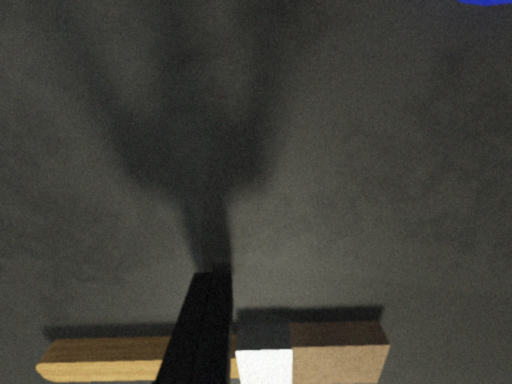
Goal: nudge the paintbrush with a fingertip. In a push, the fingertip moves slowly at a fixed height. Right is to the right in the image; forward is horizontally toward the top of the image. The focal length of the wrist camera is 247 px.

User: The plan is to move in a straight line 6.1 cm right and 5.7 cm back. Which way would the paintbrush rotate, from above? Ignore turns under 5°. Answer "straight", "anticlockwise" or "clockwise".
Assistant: clockwise

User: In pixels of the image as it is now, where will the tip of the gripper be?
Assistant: (337, 363)
